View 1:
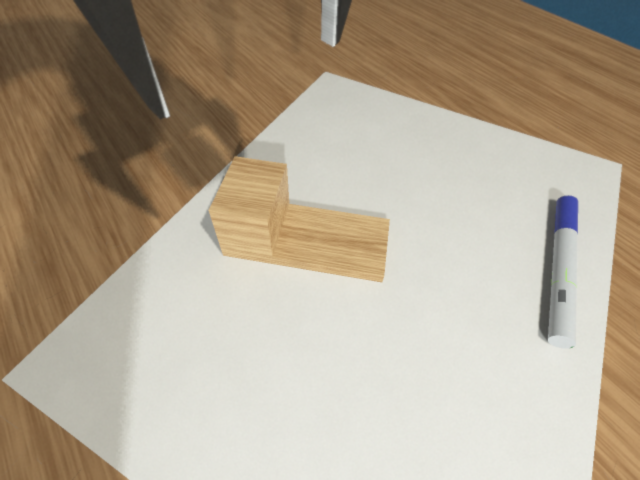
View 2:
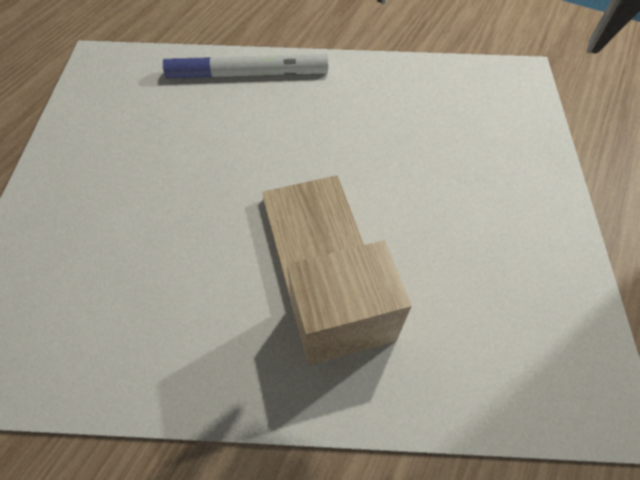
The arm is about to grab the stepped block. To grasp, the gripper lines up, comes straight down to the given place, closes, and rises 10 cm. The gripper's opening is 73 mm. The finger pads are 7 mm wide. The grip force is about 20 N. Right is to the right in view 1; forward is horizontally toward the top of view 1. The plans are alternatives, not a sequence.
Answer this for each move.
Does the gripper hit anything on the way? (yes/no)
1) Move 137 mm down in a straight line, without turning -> no
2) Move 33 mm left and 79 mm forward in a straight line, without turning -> no
